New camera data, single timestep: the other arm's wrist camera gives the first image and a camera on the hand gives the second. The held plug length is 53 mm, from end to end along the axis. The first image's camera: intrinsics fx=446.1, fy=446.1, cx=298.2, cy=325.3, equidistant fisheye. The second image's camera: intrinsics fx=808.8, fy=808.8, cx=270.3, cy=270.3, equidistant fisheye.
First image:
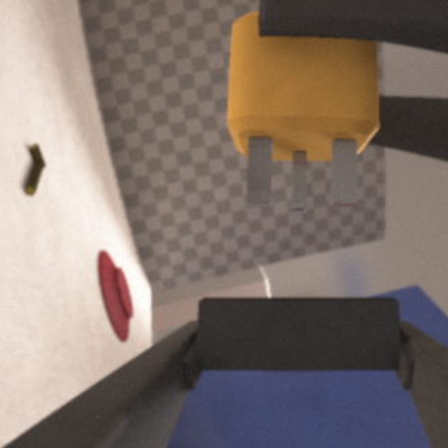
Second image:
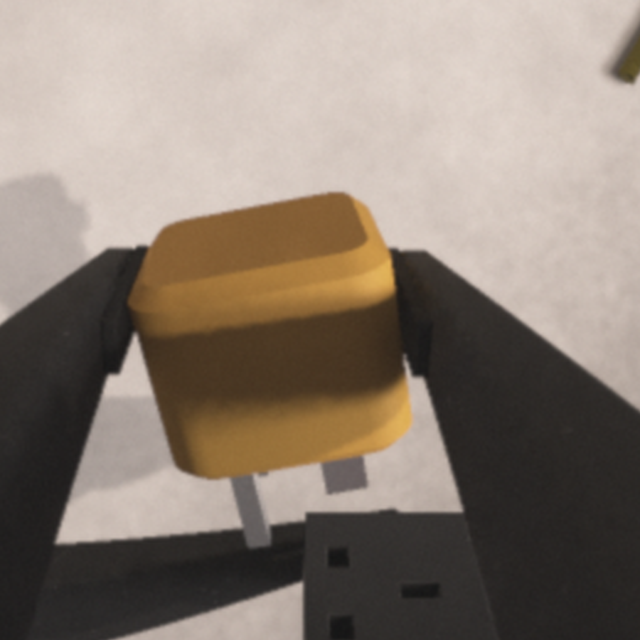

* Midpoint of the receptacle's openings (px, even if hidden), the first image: (300, 302)
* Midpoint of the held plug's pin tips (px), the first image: (299, 208)
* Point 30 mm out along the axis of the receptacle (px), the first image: (300, 209)
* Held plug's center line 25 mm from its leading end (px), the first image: (301, 124)
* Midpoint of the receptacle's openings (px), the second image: (385, 589)
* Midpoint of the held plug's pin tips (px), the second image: (308, 493)
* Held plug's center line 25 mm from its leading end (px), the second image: (284, 381)
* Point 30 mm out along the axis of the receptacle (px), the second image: (399, 473)
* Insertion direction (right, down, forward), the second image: [-0.01, 0.94, 0.34]
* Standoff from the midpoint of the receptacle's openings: 25 mm
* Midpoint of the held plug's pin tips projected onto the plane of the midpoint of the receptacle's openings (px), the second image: (303, 588)
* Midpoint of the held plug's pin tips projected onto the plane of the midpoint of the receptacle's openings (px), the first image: (300, 296)
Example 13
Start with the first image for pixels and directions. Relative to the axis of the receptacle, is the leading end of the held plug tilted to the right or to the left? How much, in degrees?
1° left
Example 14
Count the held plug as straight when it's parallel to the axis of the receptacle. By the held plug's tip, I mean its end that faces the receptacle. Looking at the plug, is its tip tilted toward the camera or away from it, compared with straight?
away
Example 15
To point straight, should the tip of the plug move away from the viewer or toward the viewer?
toward
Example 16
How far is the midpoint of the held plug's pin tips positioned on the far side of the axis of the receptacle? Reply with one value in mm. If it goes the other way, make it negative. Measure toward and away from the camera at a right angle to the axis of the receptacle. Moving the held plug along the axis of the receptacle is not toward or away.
-17
